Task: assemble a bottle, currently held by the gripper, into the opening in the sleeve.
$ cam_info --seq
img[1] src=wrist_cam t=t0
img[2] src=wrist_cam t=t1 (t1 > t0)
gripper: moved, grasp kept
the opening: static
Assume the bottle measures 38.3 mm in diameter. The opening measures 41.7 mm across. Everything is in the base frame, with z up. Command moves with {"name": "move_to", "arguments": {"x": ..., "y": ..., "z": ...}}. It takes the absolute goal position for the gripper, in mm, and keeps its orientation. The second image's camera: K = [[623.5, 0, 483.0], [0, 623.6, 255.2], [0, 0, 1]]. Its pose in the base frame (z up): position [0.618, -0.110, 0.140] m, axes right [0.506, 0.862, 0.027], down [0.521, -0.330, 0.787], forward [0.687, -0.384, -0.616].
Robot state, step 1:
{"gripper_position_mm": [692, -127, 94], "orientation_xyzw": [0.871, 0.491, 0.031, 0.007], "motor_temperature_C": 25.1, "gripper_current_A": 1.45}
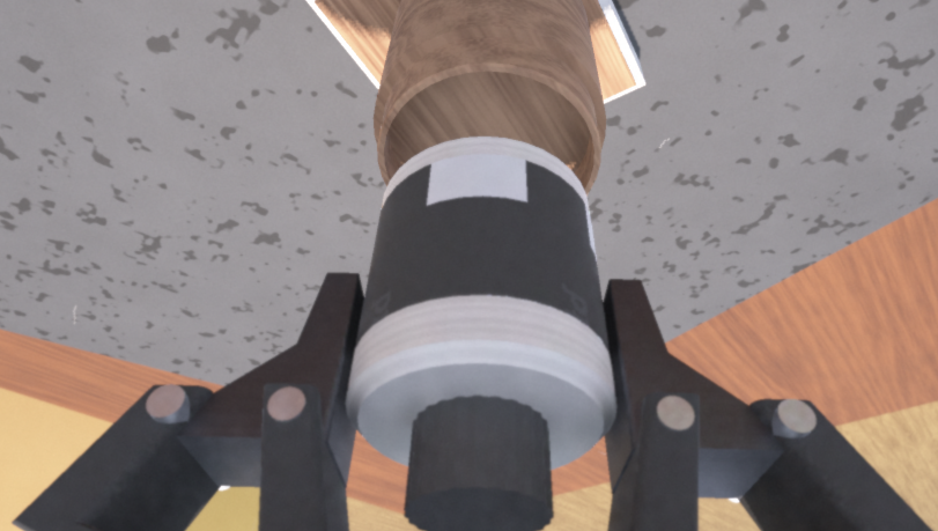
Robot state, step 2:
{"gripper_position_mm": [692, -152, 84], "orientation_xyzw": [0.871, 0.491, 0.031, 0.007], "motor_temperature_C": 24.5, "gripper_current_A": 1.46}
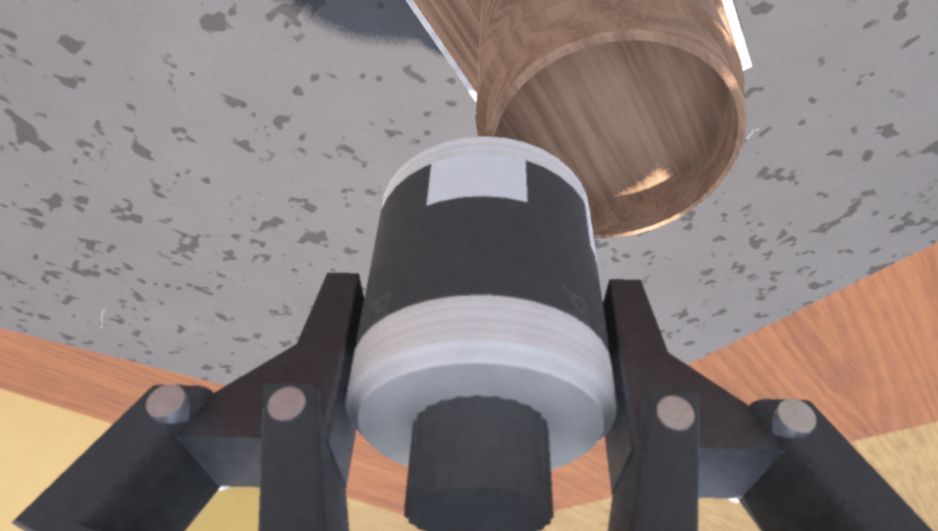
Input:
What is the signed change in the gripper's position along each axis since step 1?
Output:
[0, -25, -10]
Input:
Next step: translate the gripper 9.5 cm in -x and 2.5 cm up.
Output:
{"name": "move_to", "arguments": {"x": 597, "y": -152, "z": 109}}
